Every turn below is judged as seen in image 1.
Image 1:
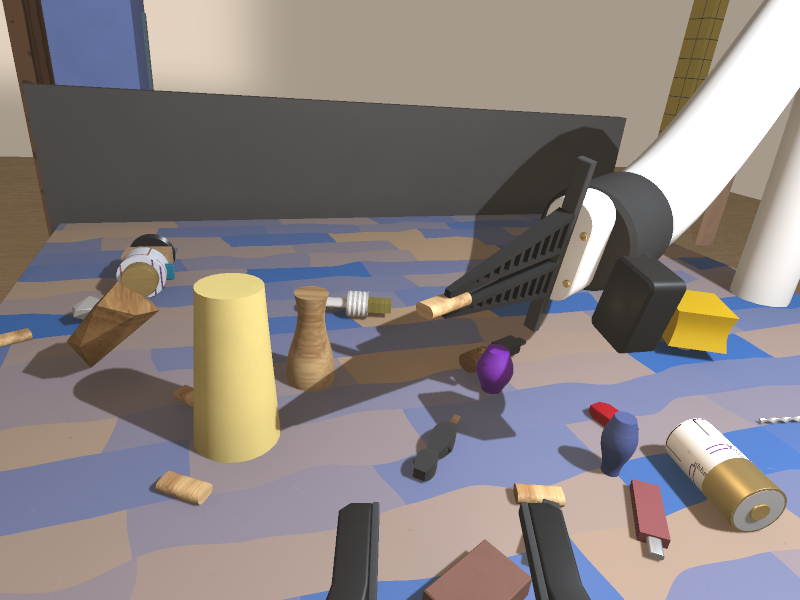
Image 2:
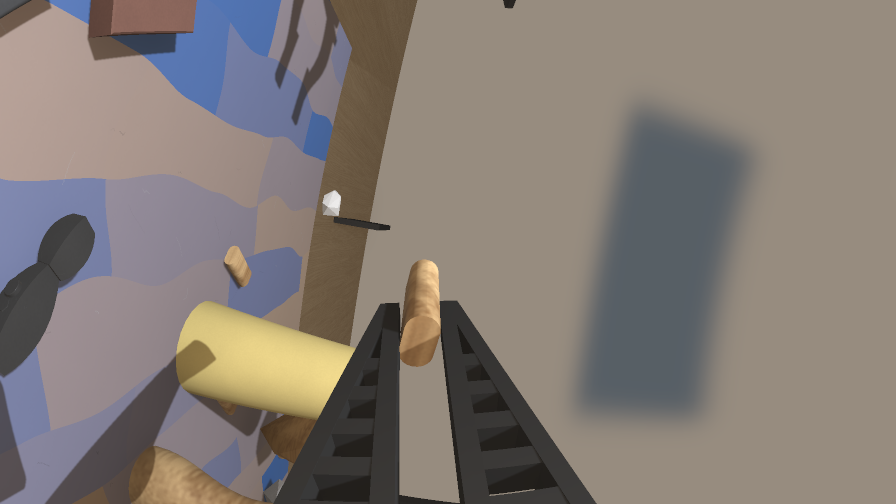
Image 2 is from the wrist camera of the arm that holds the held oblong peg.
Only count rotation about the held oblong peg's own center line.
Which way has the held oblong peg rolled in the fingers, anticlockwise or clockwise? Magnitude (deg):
16° anticlockwise

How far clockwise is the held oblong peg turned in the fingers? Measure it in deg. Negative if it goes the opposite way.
-16
